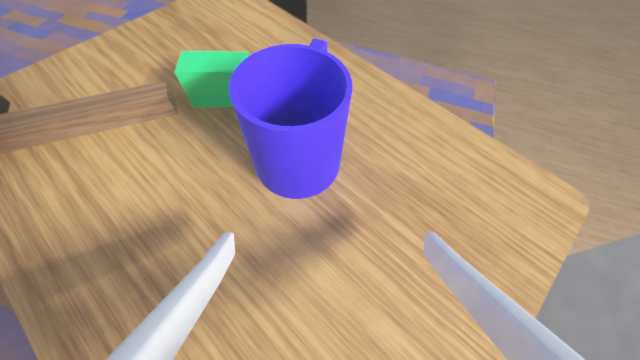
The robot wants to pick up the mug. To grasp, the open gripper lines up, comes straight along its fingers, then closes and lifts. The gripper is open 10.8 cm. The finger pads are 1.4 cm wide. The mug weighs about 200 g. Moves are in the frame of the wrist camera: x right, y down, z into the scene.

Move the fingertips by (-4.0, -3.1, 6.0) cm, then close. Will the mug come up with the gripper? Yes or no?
No

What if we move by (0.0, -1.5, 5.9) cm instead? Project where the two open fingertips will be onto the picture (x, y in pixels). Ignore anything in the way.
(258, 207) and (396, 207)

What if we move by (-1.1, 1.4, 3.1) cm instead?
(231, 253) and (390, 253)

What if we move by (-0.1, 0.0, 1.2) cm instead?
(238, 239) and (415, 239)

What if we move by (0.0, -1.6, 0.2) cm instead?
(234, 215) and (422, 215)

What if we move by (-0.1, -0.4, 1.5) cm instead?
(240, 231) and (413, 231)

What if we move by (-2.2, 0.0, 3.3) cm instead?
(217, 232) and (374, 232)

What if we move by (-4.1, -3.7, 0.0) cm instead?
(161, 178) and (352, 179)
